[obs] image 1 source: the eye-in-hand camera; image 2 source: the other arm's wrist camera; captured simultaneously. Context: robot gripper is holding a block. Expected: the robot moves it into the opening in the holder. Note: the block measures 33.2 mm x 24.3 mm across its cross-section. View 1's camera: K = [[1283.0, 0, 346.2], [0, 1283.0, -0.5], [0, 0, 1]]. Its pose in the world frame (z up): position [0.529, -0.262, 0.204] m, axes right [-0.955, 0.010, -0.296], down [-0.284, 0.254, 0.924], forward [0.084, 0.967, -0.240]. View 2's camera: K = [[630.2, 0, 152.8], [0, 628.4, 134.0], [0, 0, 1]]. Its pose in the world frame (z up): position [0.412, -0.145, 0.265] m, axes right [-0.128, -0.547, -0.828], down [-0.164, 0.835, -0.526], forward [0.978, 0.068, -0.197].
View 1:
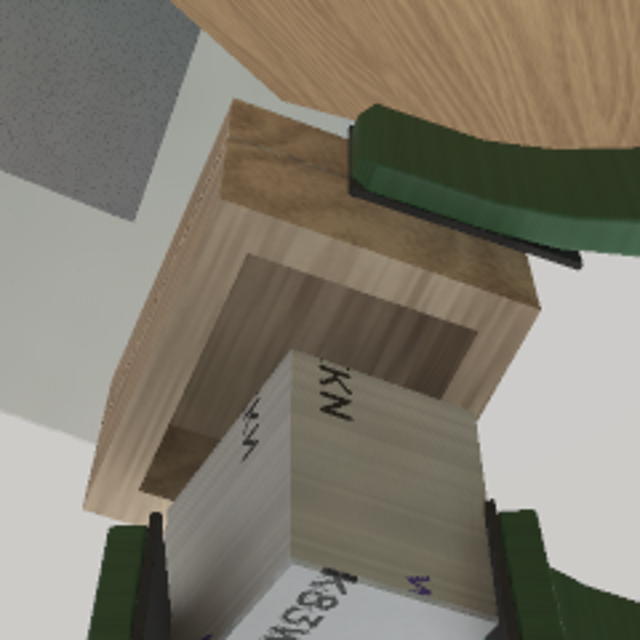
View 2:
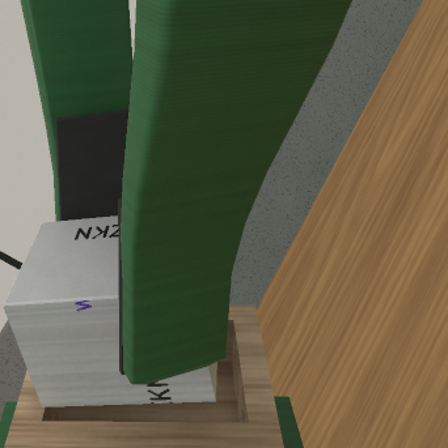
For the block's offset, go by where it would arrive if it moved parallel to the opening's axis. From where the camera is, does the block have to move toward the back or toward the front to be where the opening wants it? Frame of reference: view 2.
back
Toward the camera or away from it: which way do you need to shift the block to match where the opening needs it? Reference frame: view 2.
Away
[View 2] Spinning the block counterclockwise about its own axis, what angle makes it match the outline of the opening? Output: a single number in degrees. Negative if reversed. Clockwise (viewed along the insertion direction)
6
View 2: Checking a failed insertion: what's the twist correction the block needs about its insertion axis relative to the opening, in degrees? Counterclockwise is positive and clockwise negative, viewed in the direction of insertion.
6°
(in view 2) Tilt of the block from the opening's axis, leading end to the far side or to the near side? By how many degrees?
5° to the far side
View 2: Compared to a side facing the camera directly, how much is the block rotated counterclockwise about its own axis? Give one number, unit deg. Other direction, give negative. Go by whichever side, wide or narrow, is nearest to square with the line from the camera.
-20
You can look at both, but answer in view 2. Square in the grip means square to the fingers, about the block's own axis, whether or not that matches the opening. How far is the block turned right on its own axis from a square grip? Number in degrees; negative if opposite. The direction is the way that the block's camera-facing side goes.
-30
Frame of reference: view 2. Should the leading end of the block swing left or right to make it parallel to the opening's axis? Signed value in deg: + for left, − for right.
10
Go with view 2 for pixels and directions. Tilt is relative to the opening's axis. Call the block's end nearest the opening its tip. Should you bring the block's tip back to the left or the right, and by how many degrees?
The left, 10°
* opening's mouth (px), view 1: (303, 413)
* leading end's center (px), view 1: (316, 459)
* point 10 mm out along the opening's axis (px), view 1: (302, 472)
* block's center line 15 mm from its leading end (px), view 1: (318, 574)
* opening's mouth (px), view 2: (147, 365)
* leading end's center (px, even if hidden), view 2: (136, 355)
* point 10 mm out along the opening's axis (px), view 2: (146, 326)
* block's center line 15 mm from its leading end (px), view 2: (120, 298)
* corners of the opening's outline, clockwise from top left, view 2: (66, 319), (233, 320), (248, 422), (41, 420)
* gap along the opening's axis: 4.9 mm
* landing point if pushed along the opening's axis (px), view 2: (137, 374)
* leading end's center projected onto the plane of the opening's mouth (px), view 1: (317, 431)
